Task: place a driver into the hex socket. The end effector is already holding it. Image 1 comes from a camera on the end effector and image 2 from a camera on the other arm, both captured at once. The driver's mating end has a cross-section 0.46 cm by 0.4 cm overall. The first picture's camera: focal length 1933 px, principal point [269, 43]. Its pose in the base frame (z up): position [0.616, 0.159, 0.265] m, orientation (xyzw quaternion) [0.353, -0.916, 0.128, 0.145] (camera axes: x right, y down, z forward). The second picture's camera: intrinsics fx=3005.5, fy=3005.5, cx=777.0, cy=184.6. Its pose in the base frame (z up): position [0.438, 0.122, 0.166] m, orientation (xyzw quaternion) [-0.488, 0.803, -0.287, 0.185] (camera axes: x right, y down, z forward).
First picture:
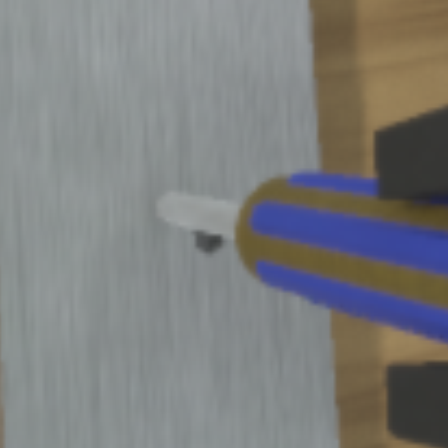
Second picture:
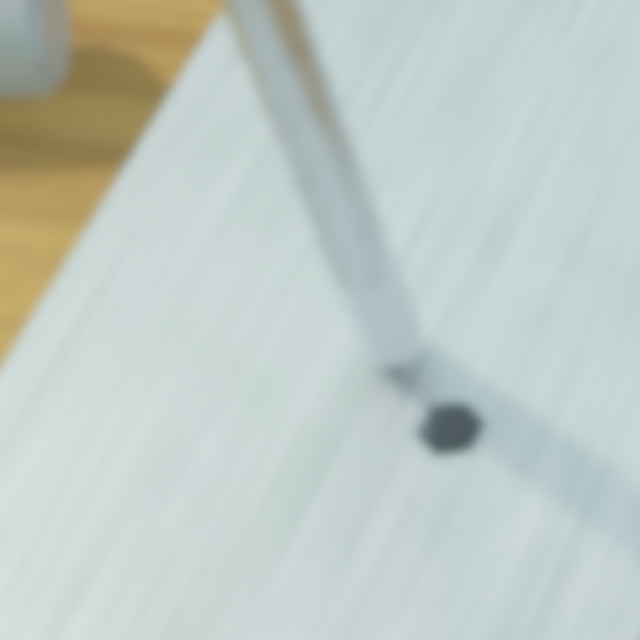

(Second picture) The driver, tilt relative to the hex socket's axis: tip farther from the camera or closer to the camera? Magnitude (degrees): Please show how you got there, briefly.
If it were straight, the driver would be seen about 38° from end-on
It's seen about 34° from end-on
Its back end leans 38 - 34 = 4° closer to the camera, so its tip points farther from the camera
=> 4 deg farther

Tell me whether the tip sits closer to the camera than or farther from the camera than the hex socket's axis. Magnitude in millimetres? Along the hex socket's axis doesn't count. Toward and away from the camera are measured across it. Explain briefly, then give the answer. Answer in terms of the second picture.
The second picture: tip at [392, 343], hex socket at [449, 428]
The first picture: tip at [170, 207], hex socket at [209, 237]
Let g be the gap along the axis, d the offset away from the second picture's camera, and s the offset to the right in the second picture
s ≈ -2.8 mm
In the second picture it looks 6.4 mm out along the axis: 0.59 g + 0.81 d + 0.01 s = 6.4
In the first picture it looks -5.0 mm out along the axis: 0.33 g - 0.44 d + 0.84 s = -5.0
Solving: g = 1.3 mm, d = 7.0 mm
=> 7.0 mm farther

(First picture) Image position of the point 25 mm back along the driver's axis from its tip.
[221, 218]

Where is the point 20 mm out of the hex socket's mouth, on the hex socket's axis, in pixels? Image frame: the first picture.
[257, 231]

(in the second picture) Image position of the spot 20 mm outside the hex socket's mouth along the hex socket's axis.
[417, 243]

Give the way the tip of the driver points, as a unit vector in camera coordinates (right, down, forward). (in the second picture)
[0.09, 0.57, 0.82]

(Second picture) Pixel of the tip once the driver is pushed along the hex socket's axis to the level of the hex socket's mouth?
[394, 354]

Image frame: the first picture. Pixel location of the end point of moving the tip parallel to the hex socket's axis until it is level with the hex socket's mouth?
[167, 207]

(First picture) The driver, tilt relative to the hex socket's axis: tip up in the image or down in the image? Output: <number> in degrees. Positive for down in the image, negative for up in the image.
-6

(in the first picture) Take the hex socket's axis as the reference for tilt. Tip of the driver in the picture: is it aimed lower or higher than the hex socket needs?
higher
